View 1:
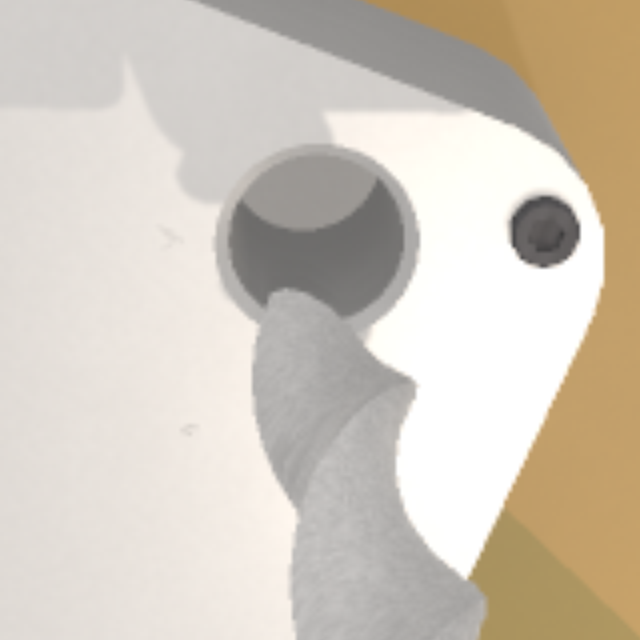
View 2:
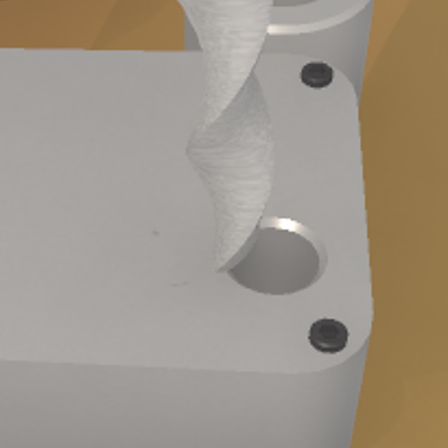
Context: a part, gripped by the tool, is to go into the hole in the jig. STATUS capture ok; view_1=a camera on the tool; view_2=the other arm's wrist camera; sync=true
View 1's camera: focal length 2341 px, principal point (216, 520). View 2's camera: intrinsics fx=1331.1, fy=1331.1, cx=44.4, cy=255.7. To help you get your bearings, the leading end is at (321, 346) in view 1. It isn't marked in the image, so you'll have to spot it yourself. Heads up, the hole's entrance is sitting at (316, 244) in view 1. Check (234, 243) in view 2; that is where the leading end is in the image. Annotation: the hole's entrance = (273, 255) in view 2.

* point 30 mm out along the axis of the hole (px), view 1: (340, 406)
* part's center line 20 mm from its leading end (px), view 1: (359, 492)
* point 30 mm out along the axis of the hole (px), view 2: (290, 68)
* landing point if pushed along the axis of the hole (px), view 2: (233, 266)
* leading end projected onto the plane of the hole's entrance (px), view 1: (319, 325)

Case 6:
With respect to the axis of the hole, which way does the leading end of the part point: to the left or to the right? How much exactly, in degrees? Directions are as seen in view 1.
3 degrees left

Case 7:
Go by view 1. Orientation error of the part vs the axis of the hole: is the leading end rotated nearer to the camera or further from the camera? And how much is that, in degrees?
6 degrees nearer

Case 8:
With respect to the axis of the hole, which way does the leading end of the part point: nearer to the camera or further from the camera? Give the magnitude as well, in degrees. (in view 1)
6 degrees nearer

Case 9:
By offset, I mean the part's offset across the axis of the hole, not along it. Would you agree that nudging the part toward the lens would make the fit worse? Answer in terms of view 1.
No

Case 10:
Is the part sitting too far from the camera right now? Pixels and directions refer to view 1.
Yes
